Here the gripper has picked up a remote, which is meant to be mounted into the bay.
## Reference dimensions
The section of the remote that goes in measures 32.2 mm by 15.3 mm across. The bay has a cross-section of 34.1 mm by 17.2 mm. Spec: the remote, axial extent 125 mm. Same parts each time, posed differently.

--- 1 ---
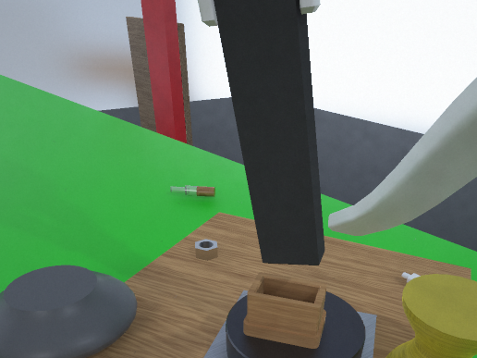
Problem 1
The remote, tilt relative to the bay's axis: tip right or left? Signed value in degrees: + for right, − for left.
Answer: 10.6
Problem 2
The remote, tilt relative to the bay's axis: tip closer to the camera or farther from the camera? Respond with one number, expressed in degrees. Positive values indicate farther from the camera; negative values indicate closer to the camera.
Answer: 1.7
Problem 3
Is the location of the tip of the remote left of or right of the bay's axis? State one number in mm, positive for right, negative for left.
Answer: 2

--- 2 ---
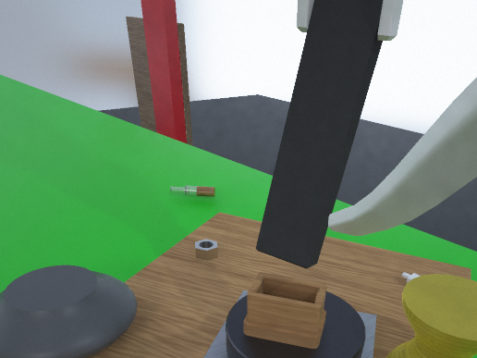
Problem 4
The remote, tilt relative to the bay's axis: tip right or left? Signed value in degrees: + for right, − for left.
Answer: -10.5
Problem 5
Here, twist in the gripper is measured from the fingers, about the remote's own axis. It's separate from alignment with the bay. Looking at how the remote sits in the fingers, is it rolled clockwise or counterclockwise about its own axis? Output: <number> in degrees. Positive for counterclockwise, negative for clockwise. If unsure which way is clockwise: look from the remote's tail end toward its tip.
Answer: -0.5
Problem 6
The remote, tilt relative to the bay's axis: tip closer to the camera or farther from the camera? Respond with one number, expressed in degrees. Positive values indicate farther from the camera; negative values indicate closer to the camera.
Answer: -15.3
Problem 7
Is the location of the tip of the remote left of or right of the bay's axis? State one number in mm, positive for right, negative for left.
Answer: -2

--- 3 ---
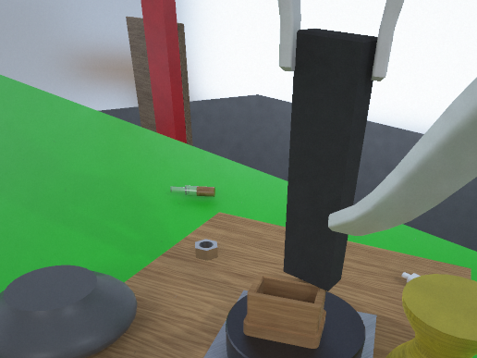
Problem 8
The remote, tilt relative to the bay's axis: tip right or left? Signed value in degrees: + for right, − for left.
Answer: 0.6
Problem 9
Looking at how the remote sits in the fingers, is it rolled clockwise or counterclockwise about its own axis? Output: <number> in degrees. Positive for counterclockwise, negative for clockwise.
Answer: -21.6
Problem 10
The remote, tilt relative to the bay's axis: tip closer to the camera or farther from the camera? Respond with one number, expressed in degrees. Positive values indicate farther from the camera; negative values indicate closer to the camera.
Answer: 3.3
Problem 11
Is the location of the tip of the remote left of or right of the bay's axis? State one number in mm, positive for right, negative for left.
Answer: 13

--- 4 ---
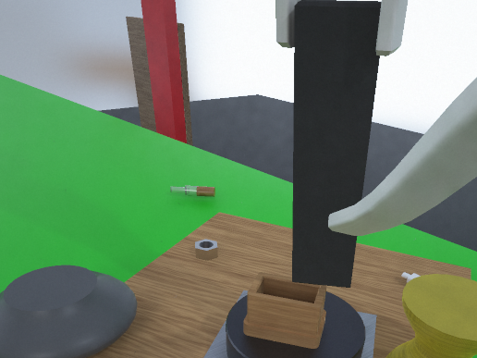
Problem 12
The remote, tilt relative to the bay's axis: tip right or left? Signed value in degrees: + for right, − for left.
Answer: 3.2
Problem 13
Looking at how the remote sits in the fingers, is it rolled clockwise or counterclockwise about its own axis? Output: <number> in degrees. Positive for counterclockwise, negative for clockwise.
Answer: 16.8
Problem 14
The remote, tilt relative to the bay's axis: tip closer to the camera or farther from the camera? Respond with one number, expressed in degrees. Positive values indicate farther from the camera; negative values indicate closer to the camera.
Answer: 4.2
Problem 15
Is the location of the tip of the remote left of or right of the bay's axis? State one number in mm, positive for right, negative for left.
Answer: 19

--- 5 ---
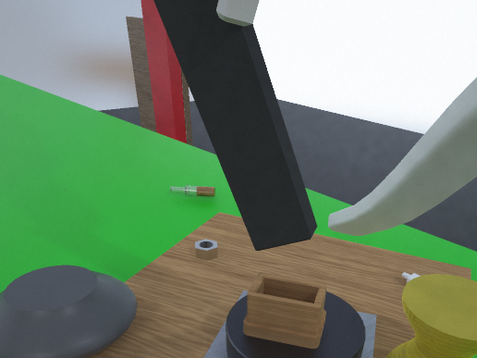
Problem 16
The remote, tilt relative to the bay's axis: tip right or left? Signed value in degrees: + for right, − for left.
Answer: 23.0
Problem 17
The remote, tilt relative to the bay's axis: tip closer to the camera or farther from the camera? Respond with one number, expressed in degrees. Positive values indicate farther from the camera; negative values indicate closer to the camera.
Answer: -7.1
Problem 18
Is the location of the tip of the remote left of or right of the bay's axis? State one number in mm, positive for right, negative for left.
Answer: -3

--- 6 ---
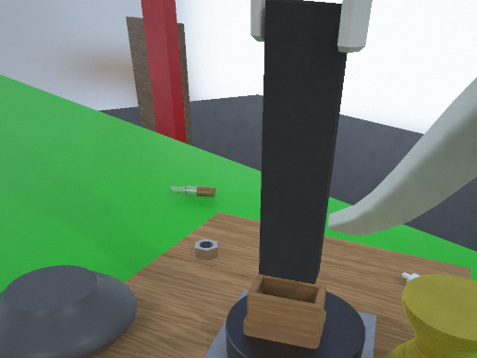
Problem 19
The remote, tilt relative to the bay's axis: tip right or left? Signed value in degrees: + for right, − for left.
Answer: 0.0
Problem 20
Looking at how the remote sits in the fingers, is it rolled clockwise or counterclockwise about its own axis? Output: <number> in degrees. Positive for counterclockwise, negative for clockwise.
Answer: 17.9
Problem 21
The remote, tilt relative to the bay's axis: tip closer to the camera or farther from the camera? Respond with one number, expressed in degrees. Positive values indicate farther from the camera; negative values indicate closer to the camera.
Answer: 0.1
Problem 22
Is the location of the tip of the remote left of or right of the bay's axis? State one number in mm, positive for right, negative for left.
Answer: 0

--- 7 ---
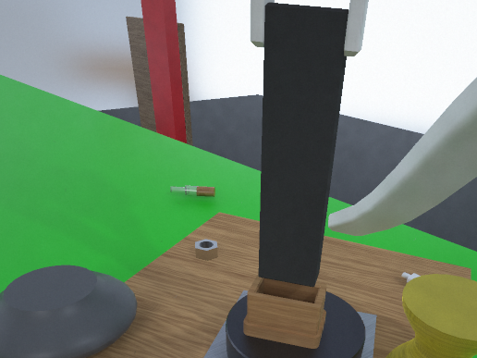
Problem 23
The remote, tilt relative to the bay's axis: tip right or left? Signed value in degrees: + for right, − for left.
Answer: 0.0
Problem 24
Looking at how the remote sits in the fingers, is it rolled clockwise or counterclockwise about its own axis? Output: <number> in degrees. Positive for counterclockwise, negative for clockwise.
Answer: 0.0
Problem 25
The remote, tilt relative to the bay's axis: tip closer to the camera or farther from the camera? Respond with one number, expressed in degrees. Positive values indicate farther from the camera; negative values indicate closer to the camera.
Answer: 0.0
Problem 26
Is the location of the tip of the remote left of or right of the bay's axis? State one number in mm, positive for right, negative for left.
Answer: 0

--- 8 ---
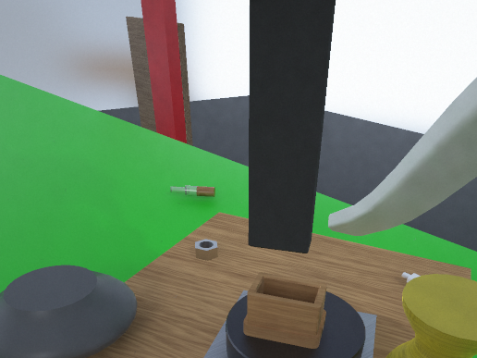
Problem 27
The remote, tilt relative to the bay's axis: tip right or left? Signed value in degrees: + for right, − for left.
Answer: 0.3
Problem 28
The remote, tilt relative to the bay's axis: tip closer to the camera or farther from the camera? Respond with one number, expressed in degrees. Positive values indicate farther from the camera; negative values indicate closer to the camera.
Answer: -1.2
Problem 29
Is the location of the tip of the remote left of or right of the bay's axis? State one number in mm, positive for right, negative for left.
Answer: -6
